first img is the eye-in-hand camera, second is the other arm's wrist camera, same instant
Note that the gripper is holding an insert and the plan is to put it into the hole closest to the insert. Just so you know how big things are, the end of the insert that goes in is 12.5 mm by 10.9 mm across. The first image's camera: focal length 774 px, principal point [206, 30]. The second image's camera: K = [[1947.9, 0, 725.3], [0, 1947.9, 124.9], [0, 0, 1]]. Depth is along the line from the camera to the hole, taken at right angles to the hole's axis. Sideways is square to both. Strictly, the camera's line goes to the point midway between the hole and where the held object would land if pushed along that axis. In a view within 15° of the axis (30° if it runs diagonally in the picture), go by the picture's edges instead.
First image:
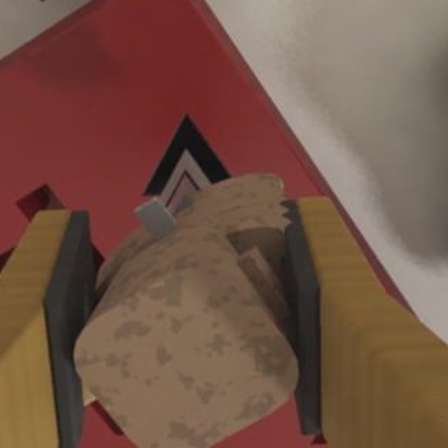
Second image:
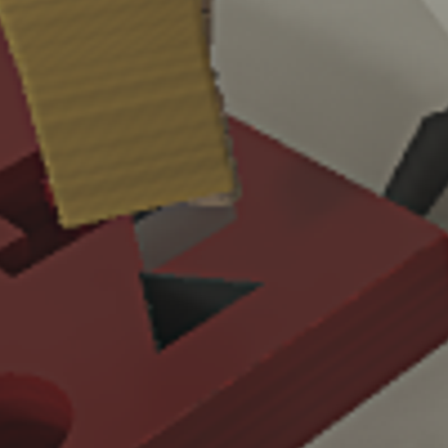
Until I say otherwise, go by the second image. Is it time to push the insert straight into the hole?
Yes. It's lined up and straight, so slide it straight in.
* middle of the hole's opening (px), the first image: [189, 166]
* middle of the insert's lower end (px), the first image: [189, 195]
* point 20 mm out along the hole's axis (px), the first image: [189, 232]
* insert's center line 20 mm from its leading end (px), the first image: [188, 274]
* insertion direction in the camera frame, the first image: [-0.02, -0.25, 0.97]
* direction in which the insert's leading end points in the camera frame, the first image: [-0.02, -0.25, 0.97]
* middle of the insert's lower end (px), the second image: [172, 235]
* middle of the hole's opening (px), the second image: [187, 301]
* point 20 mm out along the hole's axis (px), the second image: [154, 159]
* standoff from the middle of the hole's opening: 9.6 mm
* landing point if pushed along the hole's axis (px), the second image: [187, 301]
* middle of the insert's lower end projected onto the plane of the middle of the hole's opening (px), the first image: [189, 166]
